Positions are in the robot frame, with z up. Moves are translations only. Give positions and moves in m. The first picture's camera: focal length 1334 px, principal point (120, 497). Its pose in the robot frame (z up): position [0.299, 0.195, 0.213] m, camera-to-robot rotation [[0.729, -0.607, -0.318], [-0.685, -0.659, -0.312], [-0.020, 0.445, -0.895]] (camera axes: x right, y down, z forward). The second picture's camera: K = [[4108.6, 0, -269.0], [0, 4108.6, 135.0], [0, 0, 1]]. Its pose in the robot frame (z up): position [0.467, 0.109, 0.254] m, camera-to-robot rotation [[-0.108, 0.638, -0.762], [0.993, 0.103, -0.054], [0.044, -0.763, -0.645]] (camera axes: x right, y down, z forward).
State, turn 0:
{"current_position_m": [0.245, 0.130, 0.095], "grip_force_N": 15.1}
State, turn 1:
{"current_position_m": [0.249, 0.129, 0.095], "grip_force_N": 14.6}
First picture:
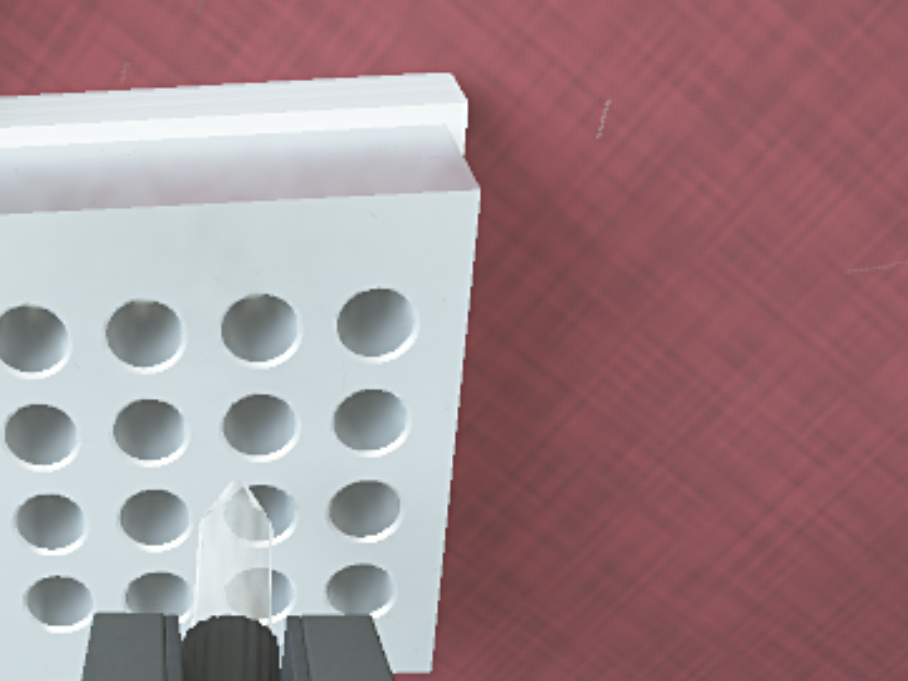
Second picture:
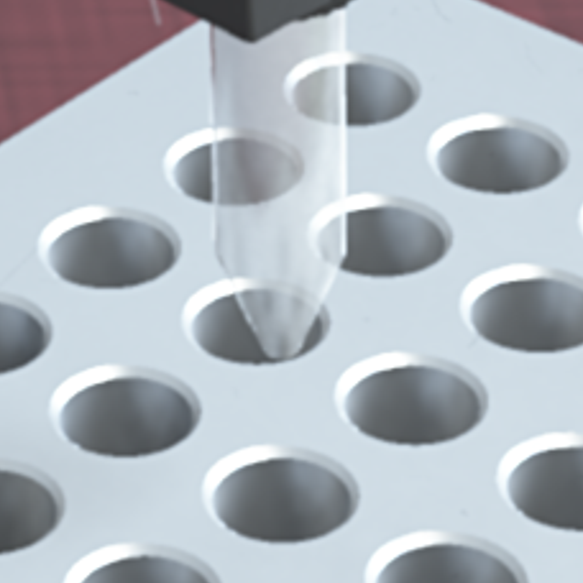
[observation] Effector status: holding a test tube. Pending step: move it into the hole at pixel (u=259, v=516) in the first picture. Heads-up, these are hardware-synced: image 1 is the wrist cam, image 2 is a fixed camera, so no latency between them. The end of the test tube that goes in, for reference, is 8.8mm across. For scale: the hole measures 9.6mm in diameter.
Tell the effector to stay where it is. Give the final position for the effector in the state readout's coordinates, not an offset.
[0.249, 0.129, 0.095]

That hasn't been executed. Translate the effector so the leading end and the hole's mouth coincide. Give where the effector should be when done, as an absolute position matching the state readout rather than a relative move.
[0.245, 0.119, 0.084]

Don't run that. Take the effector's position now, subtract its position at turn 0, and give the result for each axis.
[0.004, -0.001, 0.000]
